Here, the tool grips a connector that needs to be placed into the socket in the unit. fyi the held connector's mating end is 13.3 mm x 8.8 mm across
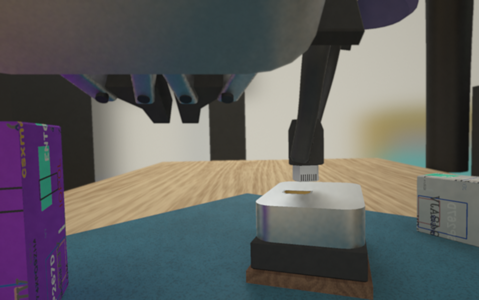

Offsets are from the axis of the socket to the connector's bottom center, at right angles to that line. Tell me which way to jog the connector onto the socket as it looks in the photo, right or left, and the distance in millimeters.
Left, 5.2 millimeters

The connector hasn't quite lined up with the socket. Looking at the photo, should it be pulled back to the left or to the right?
It should be pulled back to the left.

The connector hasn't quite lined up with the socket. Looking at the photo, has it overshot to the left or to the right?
It has overshot to the right.
